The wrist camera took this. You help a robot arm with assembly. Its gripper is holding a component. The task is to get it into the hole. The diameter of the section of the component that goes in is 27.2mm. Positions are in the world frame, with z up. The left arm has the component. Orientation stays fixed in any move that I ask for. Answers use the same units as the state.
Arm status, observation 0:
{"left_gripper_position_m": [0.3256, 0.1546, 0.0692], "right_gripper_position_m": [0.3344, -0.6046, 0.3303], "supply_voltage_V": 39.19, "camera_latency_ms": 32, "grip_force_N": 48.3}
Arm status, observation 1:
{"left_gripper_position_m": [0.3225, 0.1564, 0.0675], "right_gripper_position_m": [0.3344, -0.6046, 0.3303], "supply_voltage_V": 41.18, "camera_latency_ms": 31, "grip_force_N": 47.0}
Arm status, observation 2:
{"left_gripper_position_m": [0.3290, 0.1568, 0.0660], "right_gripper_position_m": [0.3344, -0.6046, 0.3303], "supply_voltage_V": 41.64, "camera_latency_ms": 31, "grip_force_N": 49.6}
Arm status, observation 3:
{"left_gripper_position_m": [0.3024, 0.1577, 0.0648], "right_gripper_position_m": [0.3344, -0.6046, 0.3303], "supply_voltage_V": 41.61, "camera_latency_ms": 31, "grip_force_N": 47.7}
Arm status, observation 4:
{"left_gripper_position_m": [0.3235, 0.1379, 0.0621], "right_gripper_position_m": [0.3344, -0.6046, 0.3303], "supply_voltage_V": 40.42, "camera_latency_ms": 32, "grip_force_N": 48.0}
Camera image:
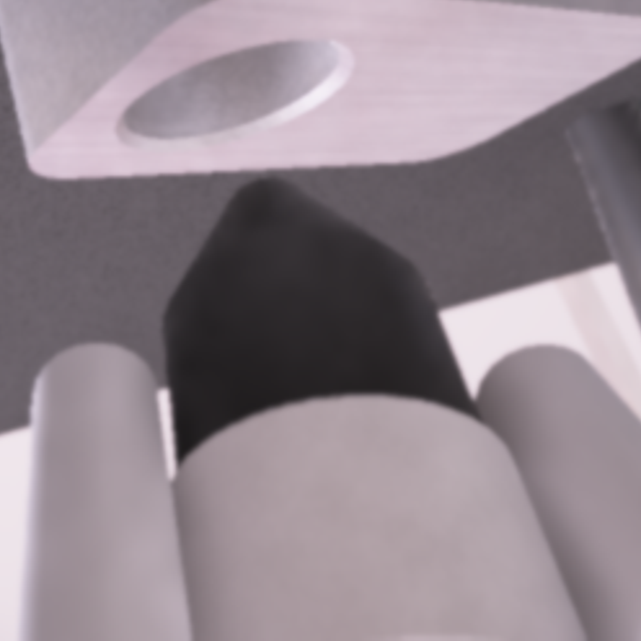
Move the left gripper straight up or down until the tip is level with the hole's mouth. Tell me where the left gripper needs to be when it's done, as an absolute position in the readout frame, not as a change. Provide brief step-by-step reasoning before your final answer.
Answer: Now at [0.3235, 0.1379, 0.0621]
Move by [0.0000, 0.0000, -0.0130]
x: 0.3235 + 0.0000 = 0.3235
y: 0.1379 + 0.0000 = 0.1379
z: 0.0621 - 0.0130 = 0.0491
So: [0.3235, 0.1379, 0.0491]
